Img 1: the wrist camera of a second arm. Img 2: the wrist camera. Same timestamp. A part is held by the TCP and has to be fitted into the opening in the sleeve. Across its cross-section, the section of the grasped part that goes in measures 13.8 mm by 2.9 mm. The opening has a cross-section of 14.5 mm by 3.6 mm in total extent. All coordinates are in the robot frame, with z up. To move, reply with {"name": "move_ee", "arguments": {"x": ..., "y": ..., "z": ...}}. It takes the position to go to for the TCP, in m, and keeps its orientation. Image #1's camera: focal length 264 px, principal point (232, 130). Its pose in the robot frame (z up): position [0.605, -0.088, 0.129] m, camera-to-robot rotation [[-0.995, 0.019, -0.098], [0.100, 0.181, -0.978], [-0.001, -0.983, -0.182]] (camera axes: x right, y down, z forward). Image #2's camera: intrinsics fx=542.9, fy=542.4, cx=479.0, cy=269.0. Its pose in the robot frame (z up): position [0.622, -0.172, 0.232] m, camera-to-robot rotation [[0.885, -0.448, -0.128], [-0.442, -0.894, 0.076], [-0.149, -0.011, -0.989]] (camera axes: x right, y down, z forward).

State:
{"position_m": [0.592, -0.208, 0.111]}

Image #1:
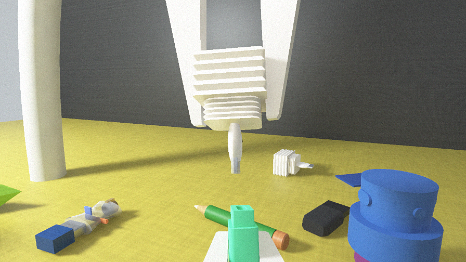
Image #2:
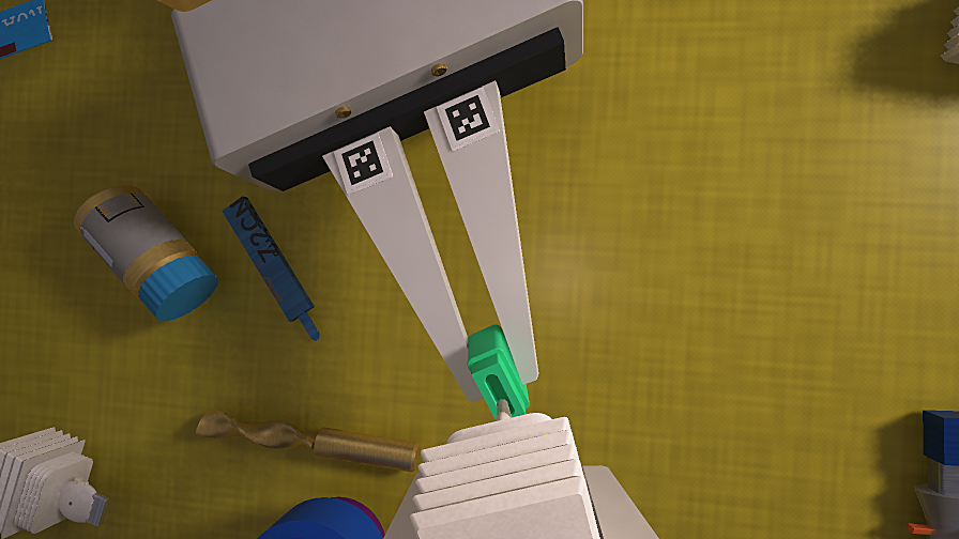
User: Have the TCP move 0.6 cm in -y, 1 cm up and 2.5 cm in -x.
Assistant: {"name": "move_ee", "arguments": {"x": 0.567, "y": -0.214, "z": 0.121}}
